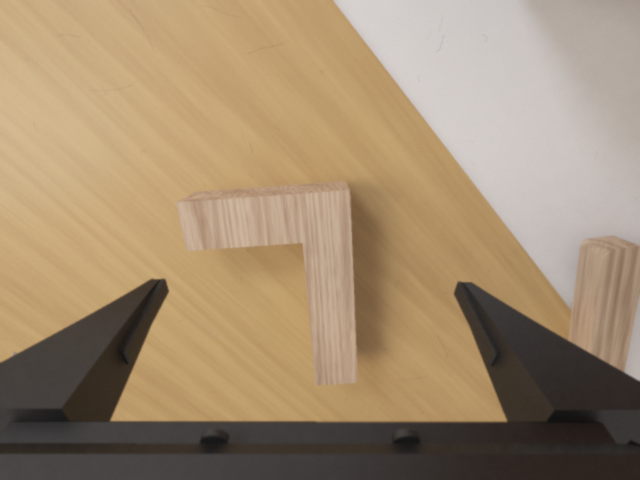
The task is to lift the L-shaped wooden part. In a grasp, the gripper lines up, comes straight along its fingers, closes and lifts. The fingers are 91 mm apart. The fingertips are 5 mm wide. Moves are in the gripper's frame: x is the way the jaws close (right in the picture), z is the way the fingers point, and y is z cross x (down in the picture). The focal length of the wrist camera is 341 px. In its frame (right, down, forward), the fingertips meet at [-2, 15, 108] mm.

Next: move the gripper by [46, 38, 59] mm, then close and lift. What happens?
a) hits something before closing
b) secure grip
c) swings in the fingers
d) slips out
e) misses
a
